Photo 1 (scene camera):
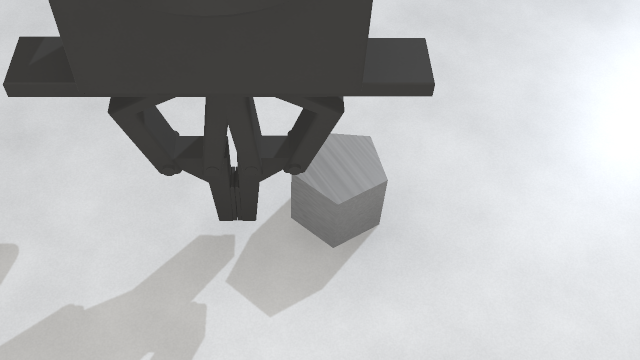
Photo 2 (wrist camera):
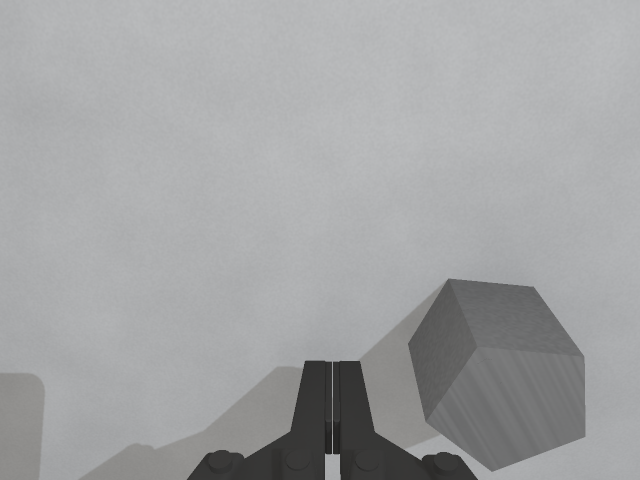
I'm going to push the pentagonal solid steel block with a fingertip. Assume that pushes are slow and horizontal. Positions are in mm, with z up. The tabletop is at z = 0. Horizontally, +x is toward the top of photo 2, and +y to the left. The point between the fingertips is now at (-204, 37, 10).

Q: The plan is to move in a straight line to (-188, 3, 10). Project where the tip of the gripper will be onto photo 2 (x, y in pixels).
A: (471, 324)

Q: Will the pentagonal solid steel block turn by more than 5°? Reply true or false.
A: true
